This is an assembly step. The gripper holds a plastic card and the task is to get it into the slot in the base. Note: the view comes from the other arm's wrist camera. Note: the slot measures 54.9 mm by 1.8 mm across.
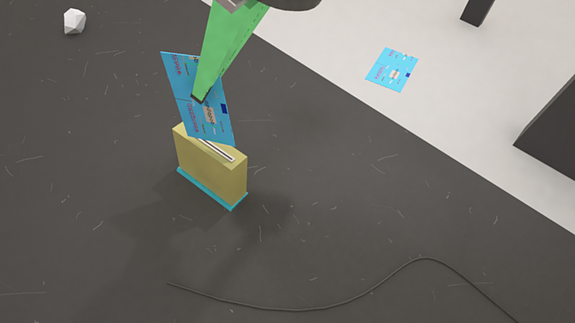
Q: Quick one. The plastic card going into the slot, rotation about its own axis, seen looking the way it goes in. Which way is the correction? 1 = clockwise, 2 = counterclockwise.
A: 1
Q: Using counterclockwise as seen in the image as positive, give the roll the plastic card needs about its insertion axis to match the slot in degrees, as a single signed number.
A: -13
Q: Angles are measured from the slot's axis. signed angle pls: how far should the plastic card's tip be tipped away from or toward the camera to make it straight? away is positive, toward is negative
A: +11°
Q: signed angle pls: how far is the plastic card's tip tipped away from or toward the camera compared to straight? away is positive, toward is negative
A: -11°
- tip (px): [210, 141]
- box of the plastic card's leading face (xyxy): [188, 136, 234, 146]
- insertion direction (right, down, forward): [-0.10, 0.64, 0.76]
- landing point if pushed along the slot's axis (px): [211, 146]
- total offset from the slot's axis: 0.0017 m
